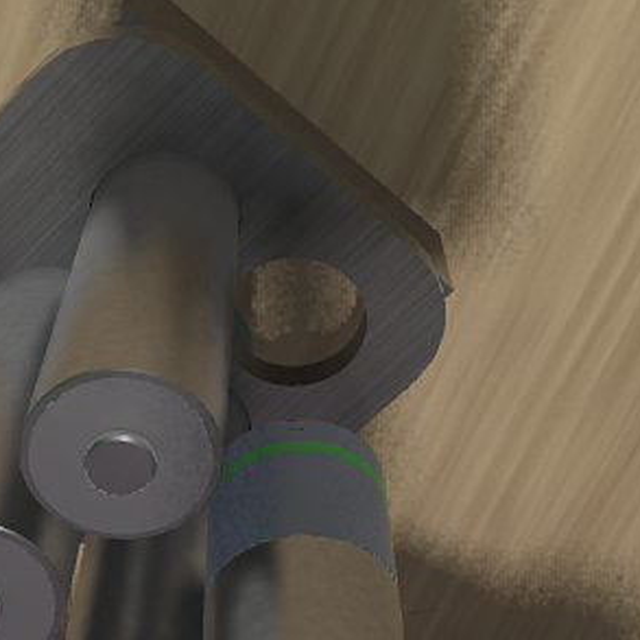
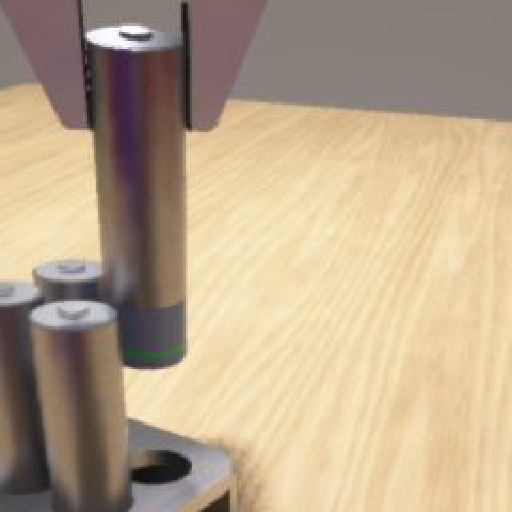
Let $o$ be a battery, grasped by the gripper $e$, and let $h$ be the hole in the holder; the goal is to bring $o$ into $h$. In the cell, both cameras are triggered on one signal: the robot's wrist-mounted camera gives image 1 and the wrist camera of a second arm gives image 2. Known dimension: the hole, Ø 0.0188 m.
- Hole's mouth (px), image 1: (293, 323)
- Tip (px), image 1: (296, 483)
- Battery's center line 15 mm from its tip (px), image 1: (302, 606)
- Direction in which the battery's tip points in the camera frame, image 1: [-0.04, -0.42, 0.91]
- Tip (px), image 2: (147, 352)
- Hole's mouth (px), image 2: (154, 466)
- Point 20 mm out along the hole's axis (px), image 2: (150, 393)
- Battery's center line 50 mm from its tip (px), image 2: (139, 123)
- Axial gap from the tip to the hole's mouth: 30.4 mm
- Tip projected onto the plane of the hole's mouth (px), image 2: (154, 466)
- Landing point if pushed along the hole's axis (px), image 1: (293, 323)

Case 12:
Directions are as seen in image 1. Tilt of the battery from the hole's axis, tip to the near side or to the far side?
Near side

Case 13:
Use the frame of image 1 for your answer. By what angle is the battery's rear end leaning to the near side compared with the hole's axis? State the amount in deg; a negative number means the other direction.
-7

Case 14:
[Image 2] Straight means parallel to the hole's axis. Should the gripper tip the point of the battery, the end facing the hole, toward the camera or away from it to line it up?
Toward the camera

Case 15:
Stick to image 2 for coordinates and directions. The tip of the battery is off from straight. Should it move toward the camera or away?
toward
